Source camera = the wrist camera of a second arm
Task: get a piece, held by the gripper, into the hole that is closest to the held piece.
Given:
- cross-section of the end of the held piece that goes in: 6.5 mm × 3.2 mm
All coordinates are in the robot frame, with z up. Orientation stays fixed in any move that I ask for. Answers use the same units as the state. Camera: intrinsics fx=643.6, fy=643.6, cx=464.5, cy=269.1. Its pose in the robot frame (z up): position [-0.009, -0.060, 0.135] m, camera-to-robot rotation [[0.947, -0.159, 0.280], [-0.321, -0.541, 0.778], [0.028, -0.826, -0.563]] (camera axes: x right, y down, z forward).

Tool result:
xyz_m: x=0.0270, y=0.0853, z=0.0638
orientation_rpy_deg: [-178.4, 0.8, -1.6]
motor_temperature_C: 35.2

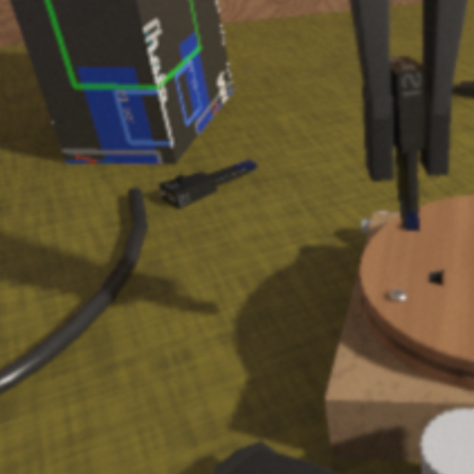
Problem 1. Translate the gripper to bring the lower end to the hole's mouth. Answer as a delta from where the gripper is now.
x=0.0066, y=-0.0029, z=-0.0157

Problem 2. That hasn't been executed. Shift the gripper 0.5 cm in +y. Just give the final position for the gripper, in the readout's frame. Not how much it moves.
x=0.0270, y=0.0903, z=0.0638
